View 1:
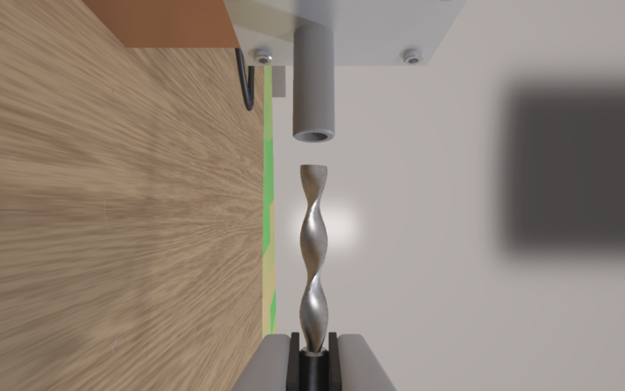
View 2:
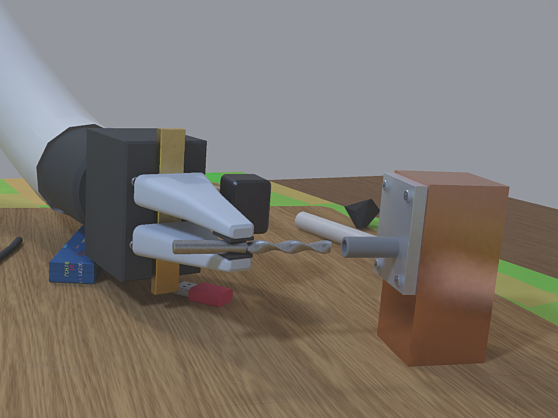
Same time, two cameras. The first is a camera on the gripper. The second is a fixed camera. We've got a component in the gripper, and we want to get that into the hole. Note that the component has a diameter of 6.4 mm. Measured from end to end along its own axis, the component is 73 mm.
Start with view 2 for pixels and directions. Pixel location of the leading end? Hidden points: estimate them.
[330, 247]
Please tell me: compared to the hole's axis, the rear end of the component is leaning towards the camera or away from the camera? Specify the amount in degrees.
0 degrees
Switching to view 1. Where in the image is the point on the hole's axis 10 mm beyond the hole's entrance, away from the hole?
[313, 178]
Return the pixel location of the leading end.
[313, 166]
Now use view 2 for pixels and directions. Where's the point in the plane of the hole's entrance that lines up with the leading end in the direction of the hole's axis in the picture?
[344, 247]
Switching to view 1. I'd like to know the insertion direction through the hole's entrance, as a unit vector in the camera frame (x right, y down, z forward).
[0.00, -0.99, 0.15]
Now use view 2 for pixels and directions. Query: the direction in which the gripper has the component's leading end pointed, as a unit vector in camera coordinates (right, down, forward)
[0.96, 0.01, 0.26]
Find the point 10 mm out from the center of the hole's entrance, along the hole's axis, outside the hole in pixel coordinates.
[324, 247]
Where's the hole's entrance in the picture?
[344, 247]
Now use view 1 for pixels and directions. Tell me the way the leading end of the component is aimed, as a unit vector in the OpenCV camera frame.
[0.00, -0.99, 0.15]
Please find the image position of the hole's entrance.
[313, 137]
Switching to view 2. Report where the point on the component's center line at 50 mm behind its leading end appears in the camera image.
[225, 246]
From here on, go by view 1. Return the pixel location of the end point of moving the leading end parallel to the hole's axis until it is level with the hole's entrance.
[313, 137]
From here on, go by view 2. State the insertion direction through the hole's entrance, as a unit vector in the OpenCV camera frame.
[0.96, 0.01, 0.26]
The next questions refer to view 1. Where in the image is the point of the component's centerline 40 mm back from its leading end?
[313, 346]
